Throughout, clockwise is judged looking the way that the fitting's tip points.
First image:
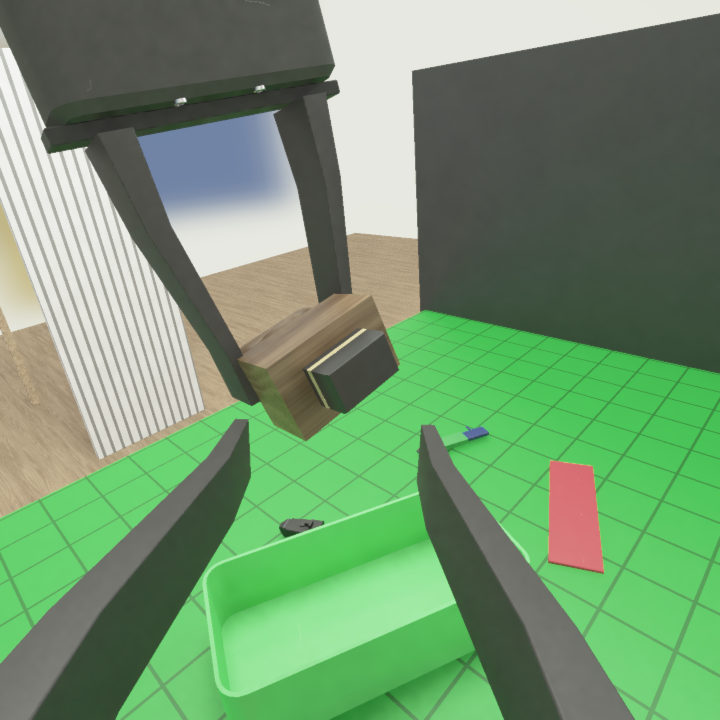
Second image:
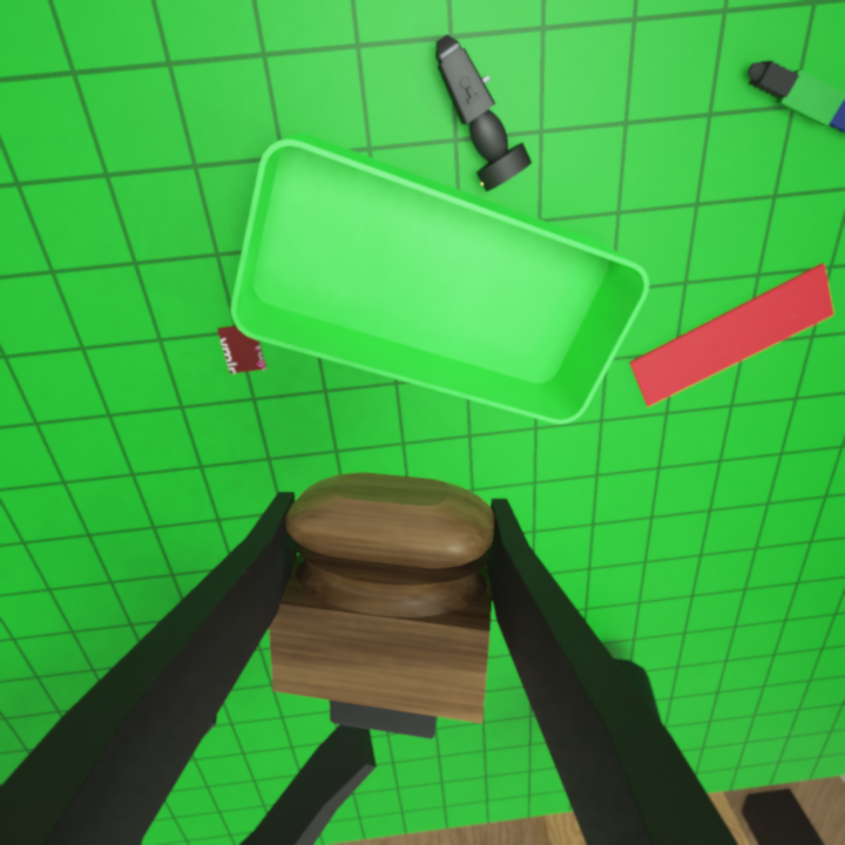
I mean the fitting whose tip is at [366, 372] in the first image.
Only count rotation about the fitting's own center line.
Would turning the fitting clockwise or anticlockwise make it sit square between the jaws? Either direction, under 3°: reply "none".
Anticlockwise
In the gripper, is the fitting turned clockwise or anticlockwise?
Clockwise
